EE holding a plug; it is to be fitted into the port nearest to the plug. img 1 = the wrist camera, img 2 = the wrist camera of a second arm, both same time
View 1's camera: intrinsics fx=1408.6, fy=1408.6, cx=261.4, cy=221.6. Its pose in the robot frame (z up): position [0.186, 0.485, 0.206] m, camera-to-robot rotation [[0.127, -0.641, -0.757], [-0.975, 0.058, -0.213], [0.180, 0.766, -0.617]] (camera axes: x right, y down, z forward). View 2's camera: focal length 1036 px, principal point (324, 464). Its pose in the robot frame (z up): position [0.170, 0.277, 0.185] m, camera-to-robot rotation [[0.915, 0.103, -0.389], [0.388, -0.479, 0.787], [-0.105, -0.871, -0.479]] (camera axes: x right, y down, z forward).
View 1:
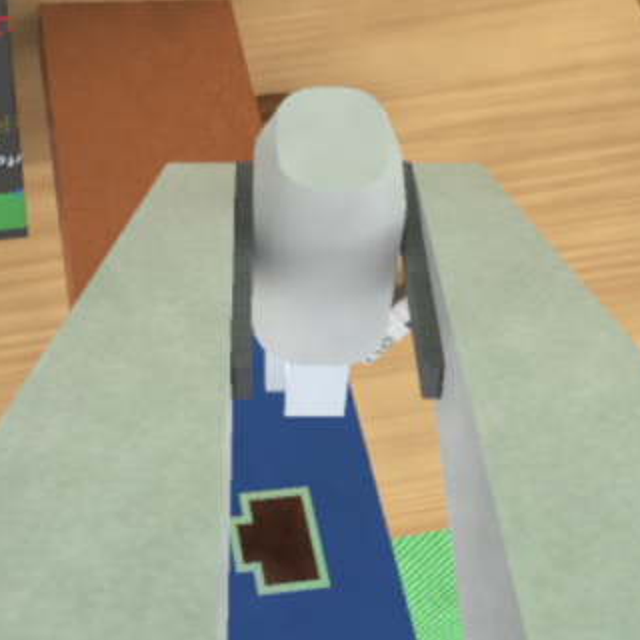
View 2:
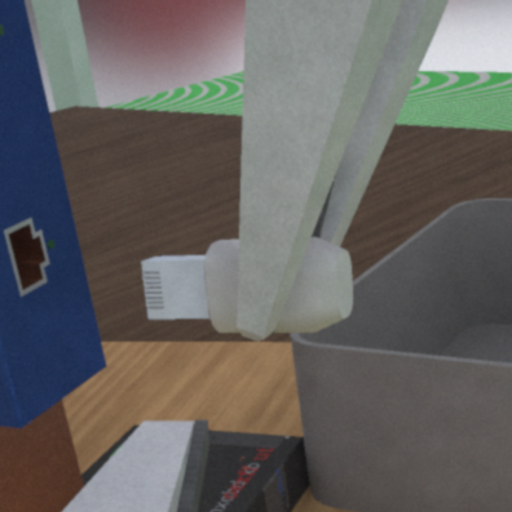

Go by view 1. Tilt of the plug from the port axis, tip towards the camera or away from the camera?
away

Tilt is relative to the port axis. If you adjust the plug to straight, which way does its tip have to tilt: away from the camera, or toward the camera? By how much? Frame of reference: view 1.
Toward the camera, 3 degrees

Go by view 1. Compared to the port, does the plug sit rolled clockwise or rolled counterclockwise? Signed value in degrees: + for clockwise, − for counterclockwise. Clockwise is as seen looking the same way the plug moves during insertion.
+10

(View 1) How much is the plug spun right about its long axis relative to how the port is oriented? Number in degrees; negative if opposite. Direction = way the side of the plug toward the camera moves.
-10

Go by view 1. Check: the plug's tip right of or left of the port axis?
left

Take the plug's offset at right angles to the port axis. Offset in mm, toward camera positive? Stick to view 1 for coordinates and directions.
-5.1 mm

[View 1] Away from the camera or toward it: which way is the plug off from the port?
away

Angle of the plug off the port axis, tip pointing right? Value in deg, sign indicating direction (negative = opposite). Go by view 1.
+6

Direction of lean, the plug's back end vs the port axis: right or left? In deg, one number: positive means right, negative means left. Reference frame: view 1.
-6
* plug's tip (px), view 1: (312, 373)
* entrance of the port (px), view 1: (283, 539)
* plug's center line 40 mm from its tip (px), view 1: (331, 144)
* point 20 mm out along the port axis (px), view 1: (307, 460)
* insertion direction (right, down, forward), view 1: [-0.13, 0.64, 0.76]
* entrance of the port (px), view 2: (26, 257)
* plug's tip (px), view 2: (151, 287)
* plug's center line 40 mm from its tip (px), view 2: (339, 284)
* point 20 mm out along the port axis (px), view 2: (104, 259)
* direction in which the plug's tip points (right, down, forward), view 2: [-0.95, -0.04, 0.30]
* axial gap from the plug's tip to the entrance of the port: 30.2 mm
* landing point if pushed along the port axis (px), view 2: (31, 282)
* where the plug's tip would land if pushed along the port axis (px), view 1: (277, 501)

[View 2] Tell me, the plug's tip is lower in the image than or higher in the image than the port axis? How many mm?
lower, 5.3 mm

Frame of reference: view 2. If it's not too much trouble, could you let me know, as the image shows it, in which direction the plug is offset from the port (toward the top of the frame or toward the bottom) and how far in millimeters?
Toward the bottom of the frame, 5.3 mm
